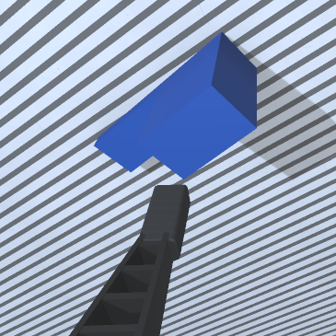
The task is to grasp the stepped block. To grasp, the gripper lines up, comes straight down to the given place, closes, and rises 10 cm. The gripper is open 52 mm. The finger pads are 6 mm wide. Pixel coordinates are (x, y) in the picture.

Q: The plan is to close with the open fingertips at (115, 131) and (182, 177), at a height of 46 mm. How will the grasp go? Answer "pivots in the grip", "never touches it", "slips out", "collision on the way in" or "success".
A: never touches it
